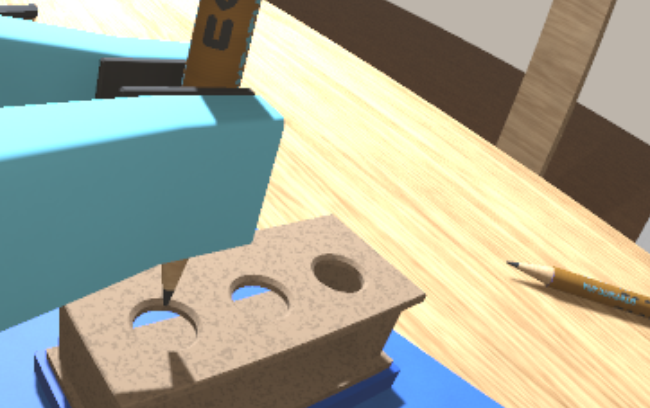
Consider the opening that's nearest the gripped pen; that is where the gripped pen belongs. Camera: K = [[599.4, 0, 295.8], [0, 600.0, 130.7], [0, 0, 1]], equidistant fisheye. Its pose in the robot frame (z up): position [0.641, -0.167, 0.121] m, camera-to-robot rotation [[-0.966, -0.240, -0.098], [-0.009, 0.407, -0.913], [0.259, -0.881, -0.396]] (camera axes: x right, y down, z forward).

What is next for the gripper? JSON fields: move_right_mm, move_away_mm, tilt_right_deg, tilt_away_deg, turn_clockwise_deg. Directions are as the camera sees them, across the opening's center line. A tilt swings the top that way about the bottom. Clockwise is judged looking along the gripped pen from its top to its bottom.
{"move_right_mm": 0.7, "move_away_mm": 0.3, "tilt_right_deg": 0, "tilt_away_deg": 0, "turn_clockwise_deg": 0}

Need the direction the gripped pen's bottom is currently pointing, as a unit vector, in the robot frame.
[0.00, 0.00, -1.00]

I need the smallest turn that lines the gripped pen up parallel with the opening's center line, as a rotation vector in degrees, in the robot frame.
[0, 0, 0]

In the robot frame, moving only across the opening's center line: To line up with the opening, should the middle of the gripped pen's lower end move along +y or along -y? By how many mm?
0 mm
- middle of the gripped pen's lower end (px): x=165, y=305
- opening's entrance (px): x=165, y=323
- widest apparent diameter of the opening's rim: 66 px
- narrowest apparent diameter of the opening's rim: 45 px
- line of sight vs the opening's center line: 46°
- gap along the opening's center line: 5 mm
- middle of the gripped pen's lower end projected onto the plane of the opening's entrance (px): x=162, y=323
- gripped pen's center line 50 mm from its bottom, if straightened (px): x=215, y=64
